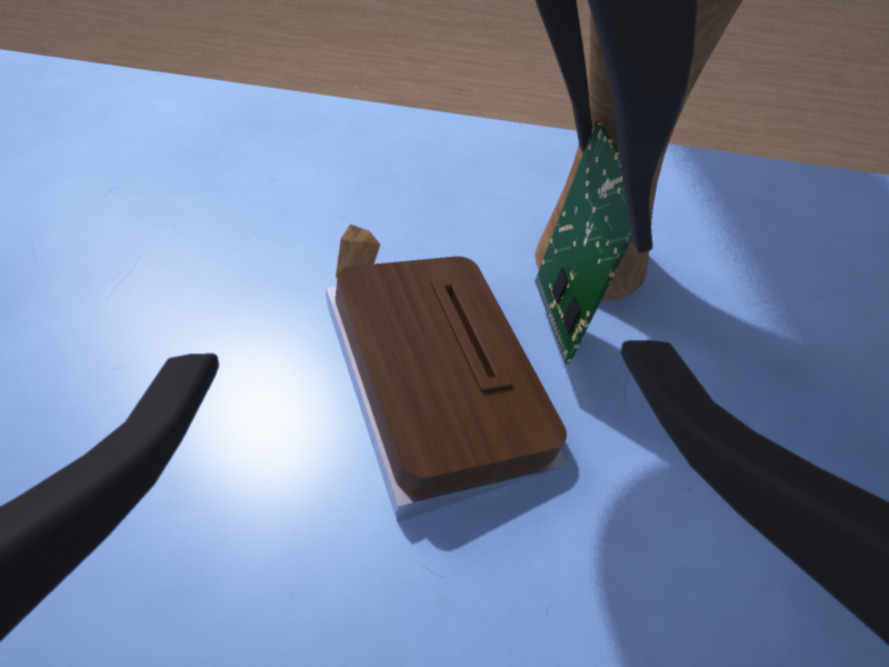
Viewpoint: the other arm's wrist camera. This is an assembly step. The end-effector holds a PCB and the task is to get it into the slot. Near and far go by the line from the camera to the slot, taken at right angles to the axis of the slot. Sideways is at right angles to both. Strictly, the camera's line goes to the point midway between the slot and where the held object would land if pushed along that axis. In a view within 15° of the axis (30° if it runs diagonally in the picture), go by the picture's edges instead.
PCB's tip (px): (551, 320)
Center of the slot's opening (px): (470, 328)
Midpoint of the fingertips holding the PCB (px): (613, 196)
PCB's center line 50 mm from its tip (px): (601, 203)
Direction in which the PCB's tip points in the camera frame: [-0.18, 0.68, 0.71]
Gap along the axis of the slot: 1.9 mm
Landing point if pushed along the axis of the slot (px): (549, 324)
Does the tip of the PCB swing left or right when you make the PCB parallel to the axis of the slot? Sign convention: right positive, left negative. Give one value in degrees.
-1
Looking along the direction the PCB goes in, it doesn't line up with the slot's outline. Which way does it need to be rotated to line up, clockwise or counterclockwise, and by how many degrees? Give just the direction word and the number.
counterclockwise 11
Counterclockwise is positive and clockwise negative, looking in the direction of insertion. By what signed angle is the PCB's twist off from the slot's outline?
-11°
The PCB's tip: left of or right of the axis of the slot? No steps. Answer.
Right
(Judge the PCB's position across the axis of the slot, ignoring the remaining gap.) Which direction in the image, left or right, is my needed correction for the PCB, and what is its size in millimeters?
Left, 25.0 mm
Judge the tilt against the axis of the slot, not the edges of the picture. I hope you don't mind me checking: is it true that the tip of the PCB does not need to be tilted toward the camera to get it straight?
Yes
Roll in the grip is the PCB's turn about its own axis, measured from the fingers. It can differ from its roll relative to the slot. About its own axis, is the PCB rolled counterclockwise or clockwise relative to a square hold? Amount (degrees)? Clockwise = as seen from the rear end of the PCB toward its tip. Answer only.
0°
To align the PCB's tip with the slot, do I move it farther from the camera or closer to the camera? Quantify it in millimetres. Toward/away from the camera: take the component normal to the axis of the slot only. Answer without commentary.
Closer, 16.8 mm
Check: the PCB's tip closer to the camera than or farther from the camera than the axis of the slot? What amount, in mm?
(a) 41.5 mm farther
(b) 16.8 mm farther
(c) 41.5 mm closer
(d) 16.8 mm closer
b
